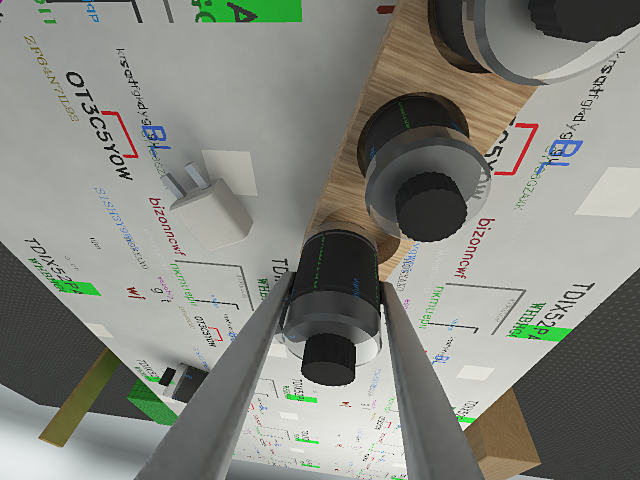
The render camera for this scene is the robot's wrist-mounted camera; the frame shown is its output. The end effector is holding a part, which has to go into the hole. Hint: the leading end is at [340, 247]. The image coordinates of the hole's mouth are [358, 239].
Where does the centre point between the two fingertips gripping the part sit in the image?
[337, 279]
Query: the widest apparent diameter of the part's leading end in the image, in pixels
66 px
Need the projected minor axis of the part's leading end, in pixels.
49 px
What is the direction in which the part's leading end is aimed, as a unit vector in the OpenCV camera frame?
[0.12, -0.65, 0.75]
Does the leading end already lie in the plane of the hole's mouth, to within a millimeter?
no
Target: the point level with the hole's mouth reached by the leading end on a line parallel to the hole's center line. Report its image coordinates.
[341, 237]
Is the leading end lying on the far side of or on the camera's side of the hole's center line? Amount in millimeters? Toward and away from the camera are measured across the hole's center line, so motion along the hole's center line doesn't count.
camera's side, 1.2 mm
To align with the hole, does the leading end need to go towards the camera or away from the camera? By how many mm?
away, 1.2 mm
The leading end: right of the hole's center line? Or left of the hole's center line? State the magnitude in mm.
left, 11.0 mm
